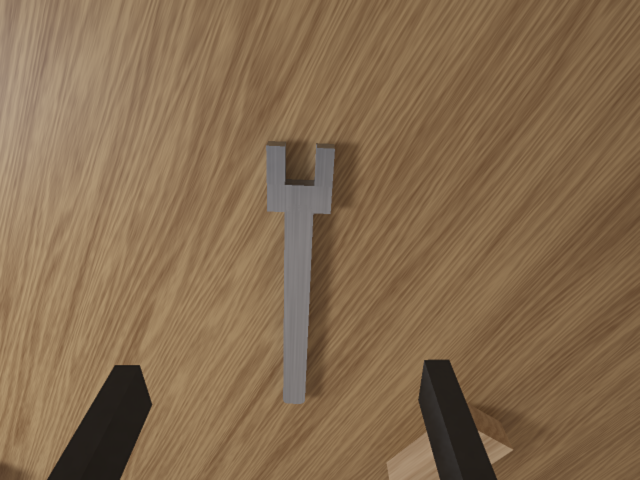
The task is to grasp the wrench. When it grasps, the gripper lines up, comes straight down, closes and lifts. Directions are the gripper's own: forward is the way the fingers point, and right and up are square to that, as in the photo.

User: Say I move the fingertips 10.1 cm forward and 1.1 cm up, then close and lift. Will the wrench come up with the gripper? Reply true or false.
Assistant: false

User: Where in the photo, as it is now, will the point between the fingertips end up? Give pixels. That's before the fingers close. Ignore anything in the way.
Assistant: [297, 196]
